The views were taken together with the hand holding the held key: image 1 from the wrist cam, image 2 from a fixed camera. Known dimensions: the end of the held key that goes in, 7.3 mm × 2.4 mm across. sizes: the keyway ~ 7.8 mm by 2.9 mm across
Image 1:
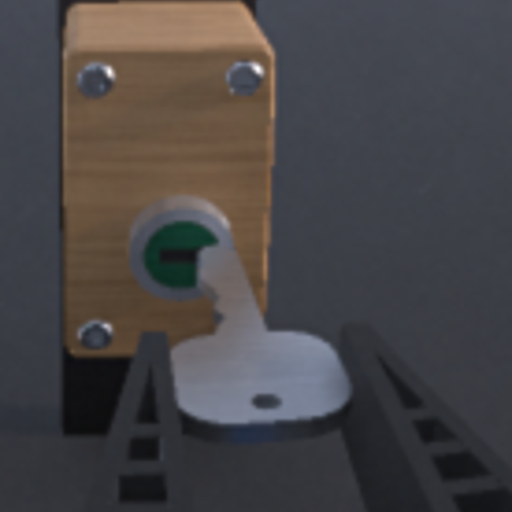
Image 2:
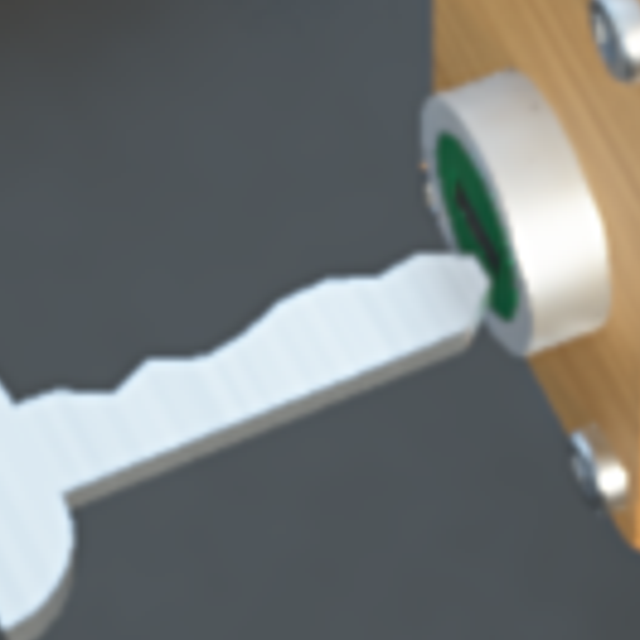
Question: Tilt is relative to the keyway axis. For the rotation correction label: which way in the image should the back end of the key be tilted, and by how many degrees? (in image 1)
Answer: Left, 2°
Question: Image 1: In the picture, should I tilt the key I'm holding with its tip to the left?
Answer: No
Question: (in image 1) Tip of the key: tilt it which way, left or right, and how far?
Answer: 2° to the right
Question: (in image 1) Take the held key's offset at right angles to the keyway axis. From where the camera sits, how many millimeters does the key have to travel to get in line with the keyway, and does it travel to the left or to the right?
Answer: 5.1 mm, to the left
